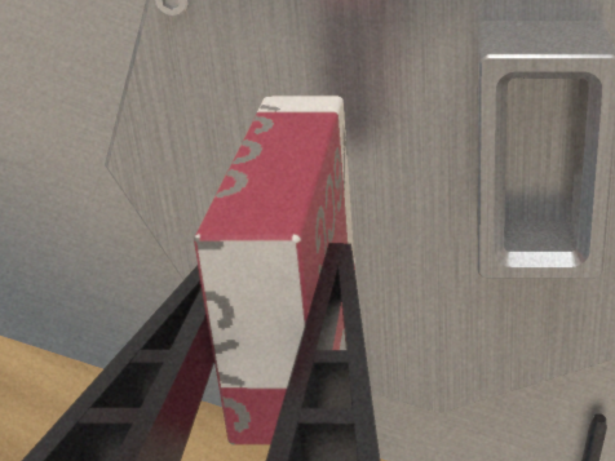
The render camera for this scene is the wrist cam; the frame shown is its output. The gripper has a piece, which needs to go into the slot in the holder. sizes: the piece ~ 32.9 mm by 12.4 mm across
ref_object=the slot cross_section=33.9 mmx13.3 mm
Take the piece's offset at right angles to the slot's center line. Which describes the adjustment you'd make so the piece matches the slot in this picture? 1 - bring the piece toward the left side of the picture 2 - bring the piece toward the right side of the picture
2

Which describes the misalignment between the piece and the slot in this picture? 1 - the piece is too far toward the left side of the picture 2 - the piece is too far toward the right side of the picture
1

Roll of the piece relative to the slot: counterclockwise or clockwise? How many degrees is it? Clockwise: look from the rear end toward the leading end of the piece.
0 degrees

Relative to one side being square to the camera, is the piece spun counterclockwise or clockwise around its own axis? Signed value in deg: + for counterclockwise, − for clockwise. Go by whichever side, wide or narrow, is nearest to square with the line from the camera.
20
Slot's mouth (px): (545, 175)
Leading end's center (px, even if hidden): (312, 187)
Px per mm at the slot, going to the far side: 5.2
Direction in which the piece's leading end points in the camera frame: [0.00, -0.47, 0.88]
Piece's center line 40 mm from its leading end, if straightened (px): (262, 345)
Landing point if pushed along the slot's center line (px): (318, 168)
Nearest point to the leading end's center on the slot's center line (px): (548, 194)
